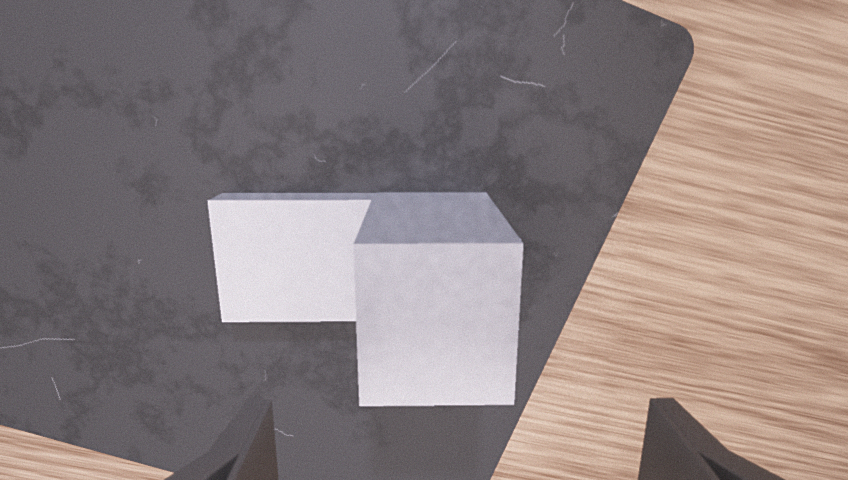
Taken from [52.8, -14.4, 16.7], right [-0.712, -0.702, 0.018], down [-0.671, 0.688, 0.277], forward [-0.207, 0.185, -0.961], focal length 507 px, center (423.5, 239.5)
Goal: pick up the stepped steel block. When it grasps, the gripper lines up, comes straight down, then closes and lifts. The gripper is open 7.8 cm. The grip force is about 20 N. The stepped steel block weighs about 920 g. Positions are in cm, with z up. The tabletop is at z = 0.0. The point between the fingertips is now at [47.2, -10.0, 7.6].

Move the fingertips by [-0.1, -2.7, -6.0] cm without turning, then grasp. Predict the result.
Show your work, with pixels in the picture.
Open fingertips: [385, 265] and [629, 265]
Their height above the table: 1.5 cm
Way in: a finger hits the stepped steel block at [371, 366].
Answer: A finger hits the stepped steel block on the way in.

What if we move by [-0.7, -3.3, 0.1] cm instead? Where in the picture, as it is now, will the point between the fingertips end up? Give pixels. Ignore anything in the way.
[605, 365]

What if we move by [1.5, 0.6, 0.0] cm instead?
[389, 418]

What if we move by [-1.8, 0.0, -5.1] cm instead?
[486, 369]
